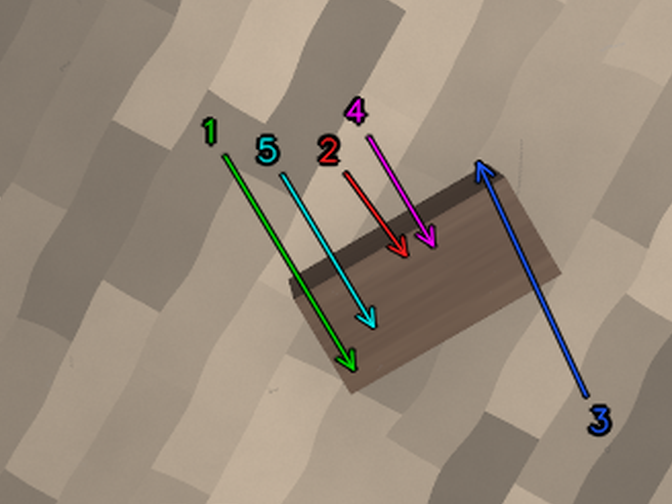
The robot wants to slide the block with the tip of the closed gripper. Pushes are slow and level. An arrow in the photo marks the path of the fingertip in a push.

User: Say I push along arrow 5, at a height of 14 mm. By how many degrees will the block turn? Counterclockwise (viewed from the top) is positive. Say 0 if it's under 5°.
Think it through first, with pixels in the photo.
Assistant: The push goes from (282, 174) to (373, 326).
In the photo, it goes mostly down.
The center of mass is at (420, 276). Projected to the push's height, it's at (424, 281).
The push's line passes left of the center of mass.
Pushing down, left of the center of mass, turns it counterclockwise.
Answer: 36
